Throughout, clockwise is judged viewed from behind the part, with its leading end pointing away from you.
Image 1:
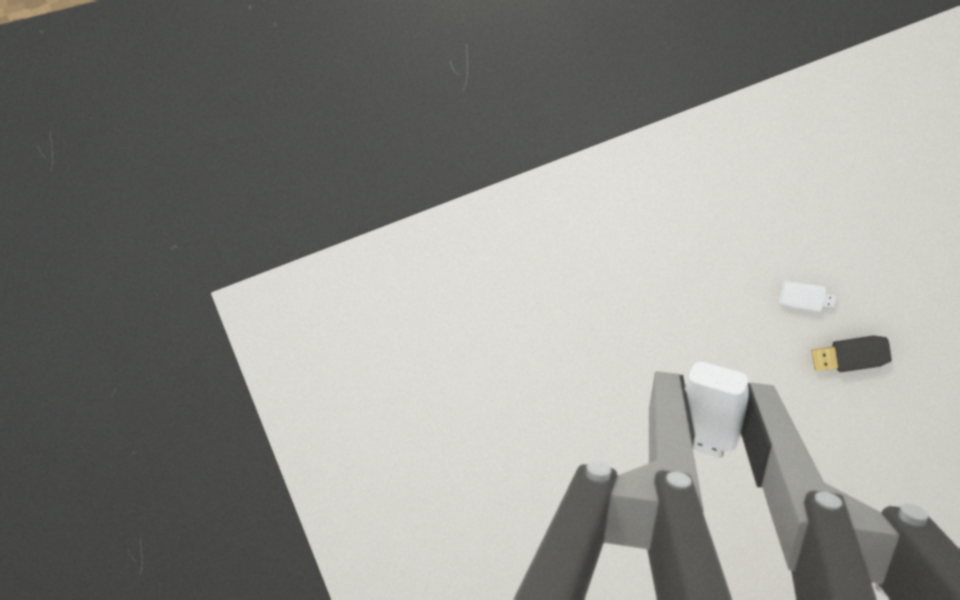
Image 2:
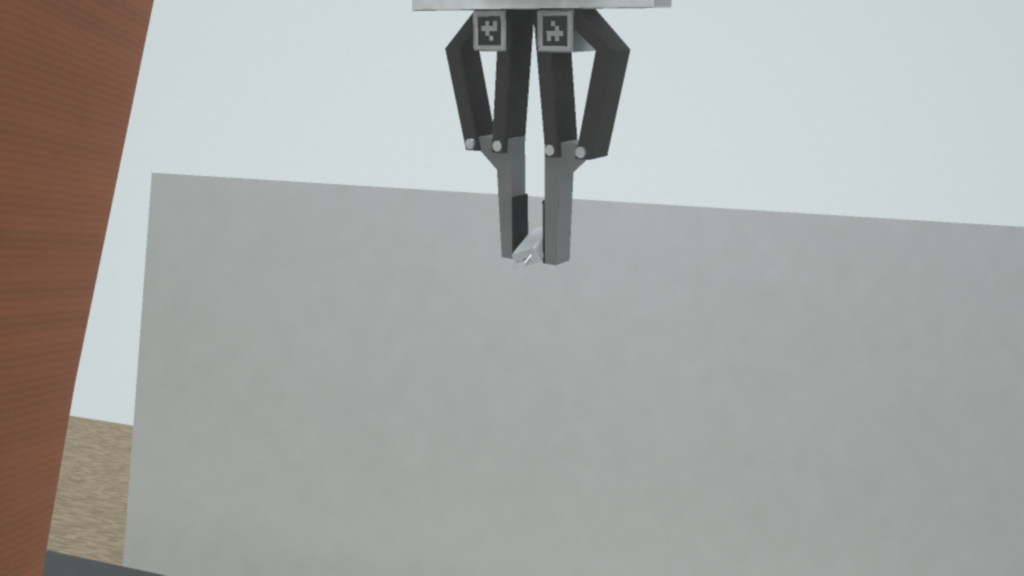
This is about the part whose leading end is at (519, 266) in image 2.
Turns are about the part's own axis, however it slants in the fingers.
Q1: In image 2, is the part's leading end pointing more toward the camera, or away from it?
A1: Toward
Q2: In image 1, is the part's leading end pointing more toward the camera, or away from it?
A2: Away
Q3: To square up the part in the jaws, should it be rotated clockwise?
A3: No
